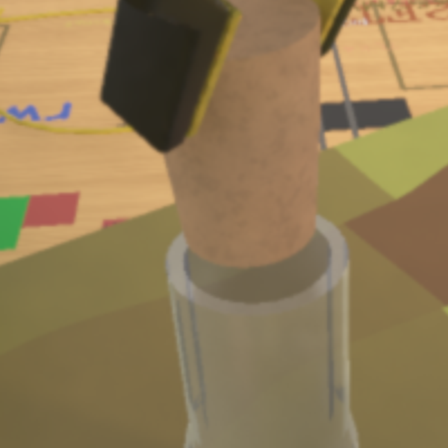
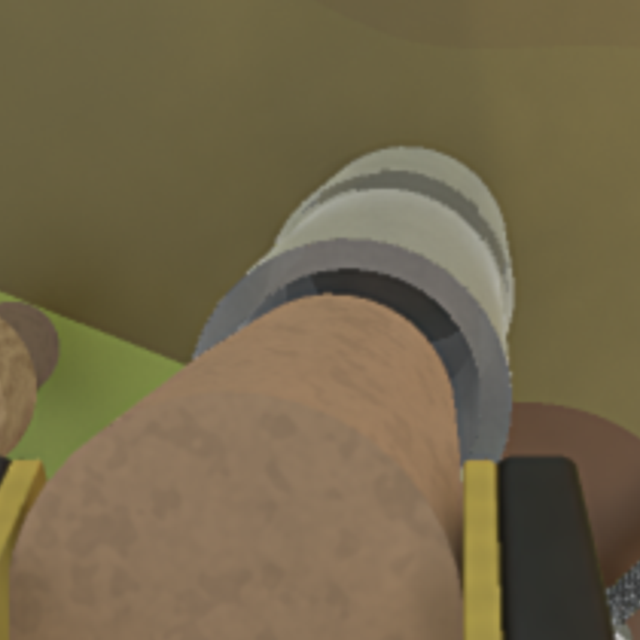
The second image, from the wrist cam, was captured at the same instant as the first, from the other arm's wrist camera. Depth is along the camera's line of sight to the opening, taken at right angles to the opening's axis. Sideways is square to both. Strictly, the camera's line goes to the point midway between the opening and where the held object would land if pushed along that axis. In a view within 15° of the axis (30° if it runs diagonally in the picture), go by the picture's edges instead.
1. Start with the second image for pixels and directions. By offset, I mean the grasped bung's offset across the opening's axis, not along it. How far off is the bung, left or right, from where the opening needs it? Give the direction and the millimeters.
0.9 mm left

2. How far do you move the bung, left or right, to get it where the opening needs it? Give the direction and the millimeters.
0.9 mm right
